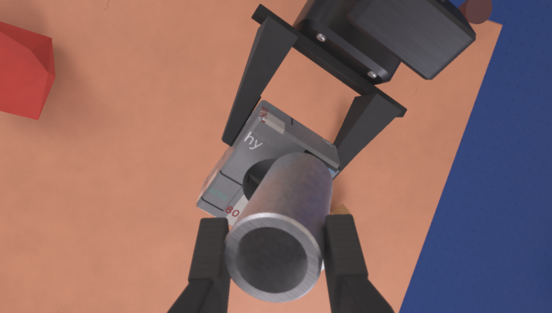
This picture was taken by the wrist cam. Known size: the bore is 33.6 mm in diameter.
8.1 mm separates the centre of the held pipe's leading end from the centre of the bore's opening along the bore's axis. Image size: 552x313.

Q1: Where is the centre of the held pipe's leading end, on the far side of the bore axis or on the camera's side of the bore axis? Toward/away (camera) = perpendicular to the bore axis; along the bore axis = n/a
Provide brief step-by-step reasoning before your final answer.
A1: Tip at (299, 184), bore at (274, 186)
Gap along the axis ≈ 8.1 mm
Pushed straight in, it lands at (299, 175)
Its miss has a component of 11.3 px towards the camera
Scale that way ≈ 1.64 px/mm
Offset = 11.3 / 1.64 = 6.9 mm
Answer: camera's side
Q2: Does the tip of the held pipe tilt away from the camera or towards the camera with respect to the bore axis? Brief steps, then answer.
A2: If it were straight, the held pipe would be seen about 33° from end-on
It's seen about 22° from end-on
Its back end leans 33 - 22 = 11° towards the camera, so its tip points away from the camera
Answer: away
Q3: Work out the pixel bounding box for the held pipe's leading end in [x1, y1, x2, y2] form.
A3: [266, 152, 333, 215]
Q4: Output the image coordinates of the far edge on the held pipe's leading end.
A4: (297, 214)
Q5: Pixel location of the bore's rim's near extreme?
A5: (274, 158)
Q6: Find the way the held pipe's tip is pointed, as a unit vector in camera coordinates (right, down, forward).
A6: [0.18, -0.28, 0.94]
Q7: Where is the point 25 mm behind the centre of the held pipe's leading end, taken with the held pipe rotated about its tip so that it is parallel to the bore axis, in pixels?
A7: (300, 215)
